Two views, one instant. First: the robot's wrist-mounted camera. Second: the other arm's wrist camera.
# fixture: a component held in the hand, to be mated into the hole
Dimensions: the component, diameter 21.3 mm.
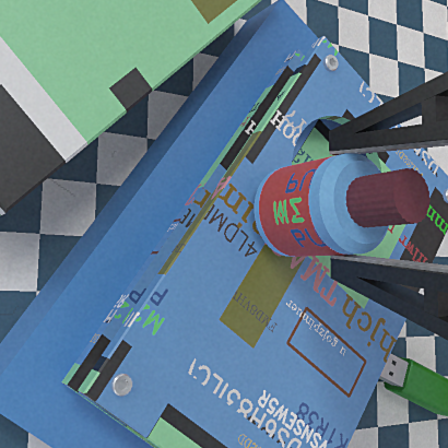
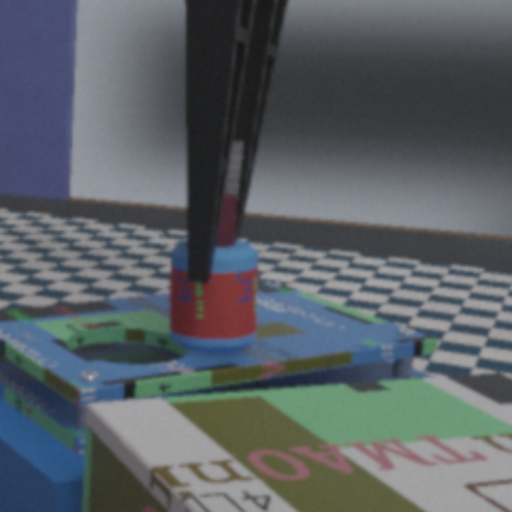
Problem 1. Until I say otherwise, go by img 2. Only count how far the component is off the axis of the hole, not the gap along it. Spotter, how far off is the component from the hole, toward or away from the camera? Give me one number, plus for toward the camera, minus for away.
-4.8 mm

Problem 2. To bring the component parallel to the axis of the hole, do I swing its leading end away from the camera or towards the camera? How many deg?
1° away
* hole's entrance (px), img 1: (339, 173)
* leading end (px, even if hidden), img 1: (284, 212)
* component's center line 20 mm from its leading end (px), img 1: (345, 204)
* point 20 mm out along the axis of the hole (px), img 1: (398, 160)
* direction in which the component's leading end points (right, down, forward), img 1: [-0.54, 0.11, 0.84]
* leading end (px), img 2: (212, 343)
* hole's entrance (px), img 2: (127, 345)
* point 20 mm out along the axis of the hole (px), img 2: (131, 267)
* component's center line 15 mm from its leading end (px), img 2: (213, 284)
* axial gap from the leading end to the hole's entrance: 0.7 mm
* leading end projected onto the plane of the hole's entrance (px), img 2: (212, 345)
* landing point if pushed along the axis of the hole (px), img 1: (282, 212)
